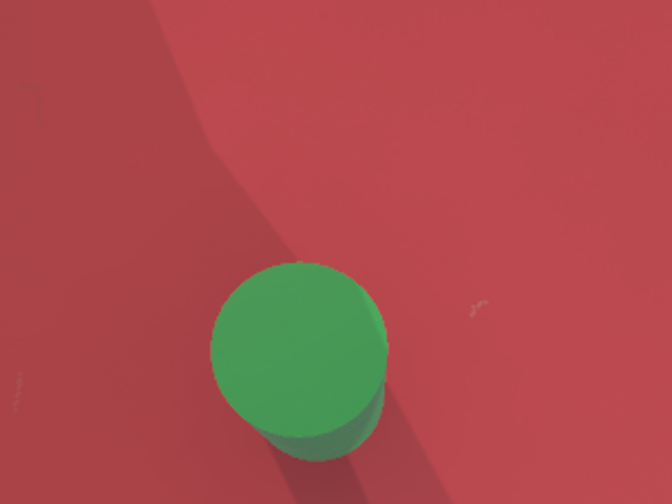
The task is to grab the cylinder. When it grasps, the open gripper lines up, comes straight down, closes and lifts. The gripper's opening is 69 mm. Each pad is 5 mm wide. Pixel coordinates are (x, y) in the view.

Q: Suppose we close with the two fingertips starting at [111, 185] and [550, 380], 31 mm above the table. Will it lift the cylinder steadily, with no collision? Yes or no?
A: No
